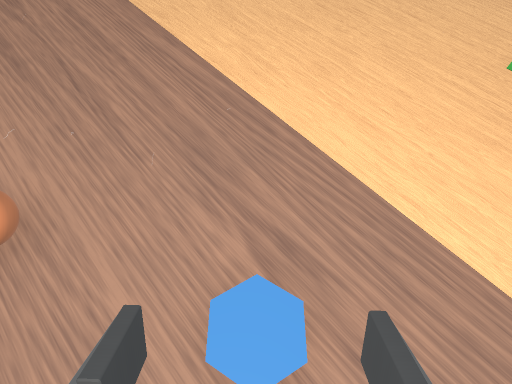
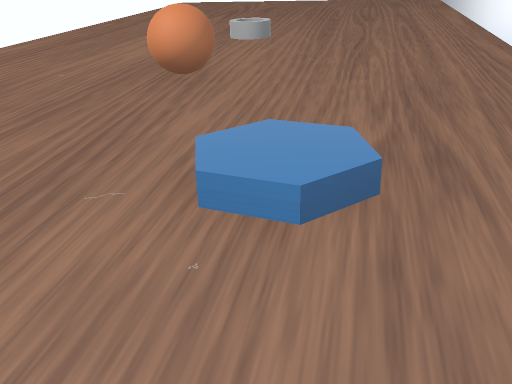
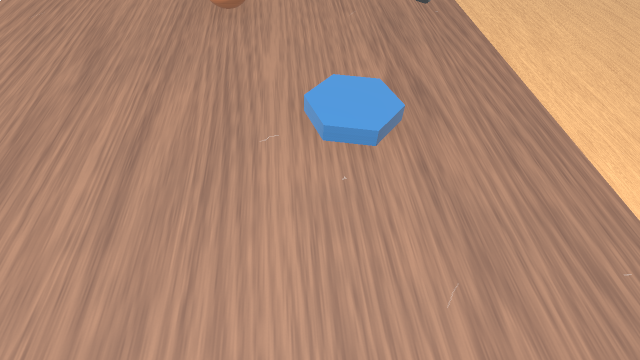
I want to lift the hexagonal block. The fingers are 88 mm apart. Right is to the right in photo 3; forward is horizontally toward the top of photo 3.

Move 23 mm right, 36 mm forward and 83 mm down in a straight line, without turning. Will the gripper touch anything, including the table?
No
